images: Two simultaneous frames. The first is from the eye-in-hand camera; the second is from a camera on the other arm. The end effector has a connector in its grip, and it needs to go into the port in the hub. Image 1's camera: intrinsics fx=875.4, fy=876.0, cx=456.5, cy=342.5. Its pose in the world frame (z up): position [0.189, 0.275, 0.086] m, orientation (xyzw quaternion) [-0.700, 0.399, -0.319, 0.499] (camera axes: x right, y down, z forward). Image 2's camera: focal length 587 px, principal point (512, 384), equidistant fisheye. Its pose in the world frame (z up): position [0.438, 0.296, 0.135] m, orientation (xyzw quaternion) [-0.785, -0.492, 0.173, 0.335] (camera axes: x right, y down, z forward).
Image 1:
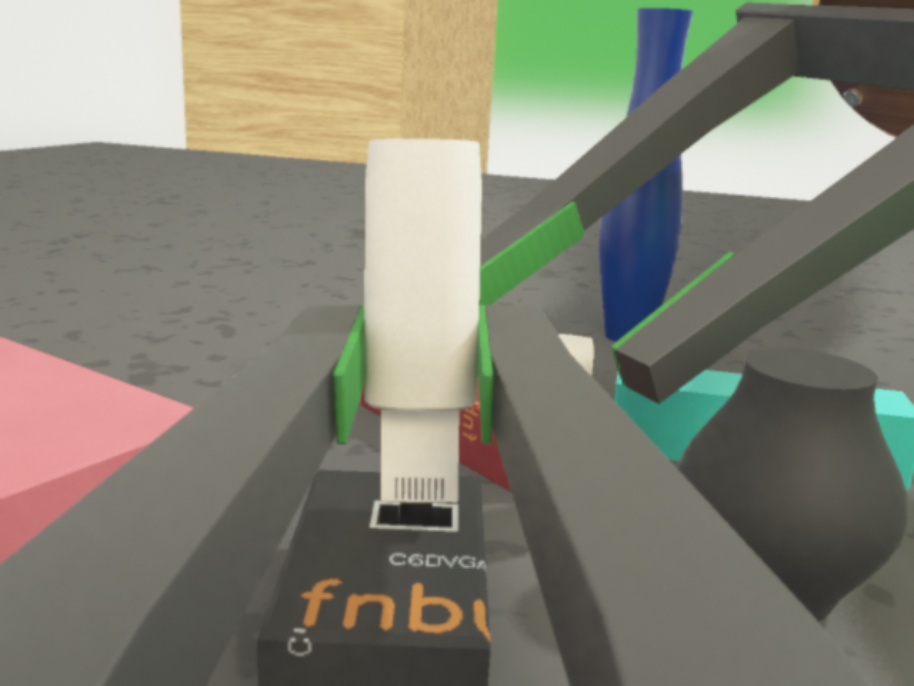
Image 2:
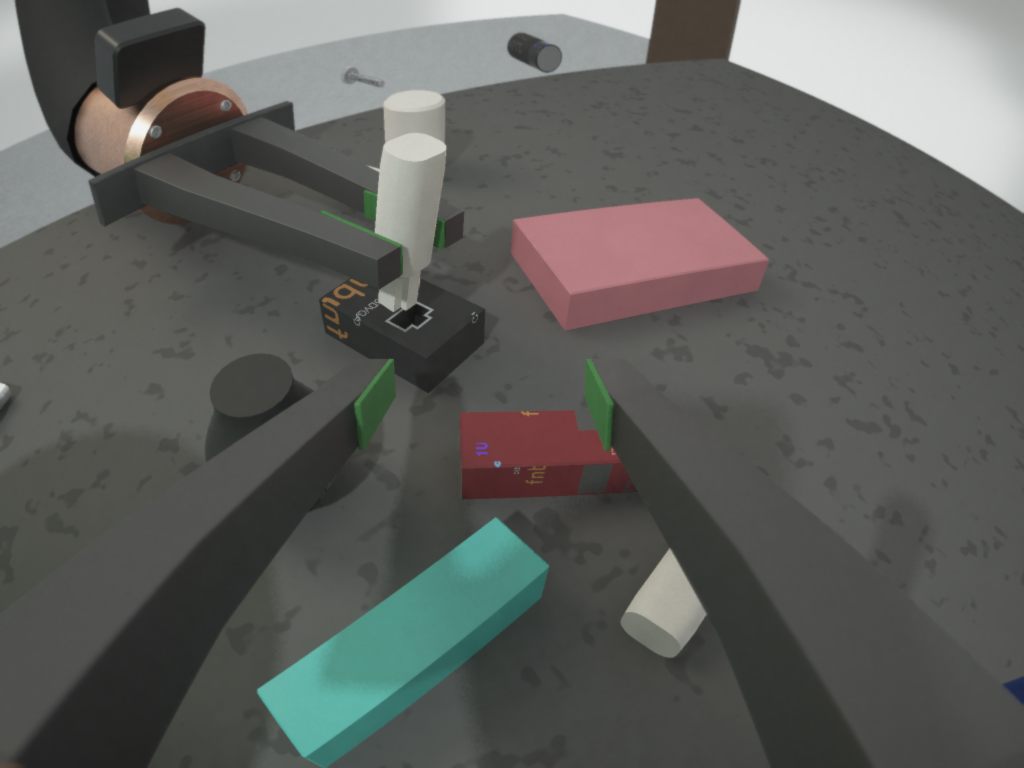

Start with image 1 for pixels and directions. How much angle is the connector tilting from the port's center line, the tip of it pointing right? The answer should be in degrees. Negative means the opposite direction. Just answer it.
1

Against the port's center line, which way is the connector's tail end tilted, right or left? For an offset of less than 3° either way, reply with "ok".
ok

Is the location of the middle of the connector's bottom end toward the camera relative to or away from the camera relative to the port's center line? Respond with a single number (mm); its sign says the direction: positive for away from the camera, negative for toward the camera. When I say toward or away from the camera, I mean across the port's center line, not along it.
-3.7

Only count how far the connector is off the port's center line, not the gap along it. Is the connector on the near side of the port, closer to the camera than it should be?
Yes

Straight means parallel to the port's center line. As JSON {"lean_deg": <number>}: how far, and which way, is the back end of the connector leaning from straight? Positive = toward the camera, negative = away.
{"lean_deg": -9}

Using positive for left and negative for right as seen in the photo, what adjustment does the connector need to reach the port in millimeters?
+0.7 mm
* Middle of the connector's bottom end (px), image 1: (419, 496)
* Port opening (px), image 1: (415, 515)
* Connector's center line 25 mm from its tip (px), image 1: (421, 337)
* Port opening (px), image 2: (409, 315)
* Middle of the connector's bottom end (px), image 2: (398, 298)
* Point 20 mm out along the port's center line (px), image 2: (406, 263)
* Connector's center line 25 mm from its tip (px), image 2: (404, 234)
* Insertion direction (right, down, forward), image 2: [-0.06, 0.70, 0.72]
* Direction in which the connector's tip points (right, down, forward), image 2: [-0.20, 0.64, 0.74]
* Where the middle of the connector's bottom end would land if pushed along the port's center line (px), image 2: (399, 312)
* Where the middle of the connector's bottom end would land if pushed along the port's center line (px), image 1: (418, 527)

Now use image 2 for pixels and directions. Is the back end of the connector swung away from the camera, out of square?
No
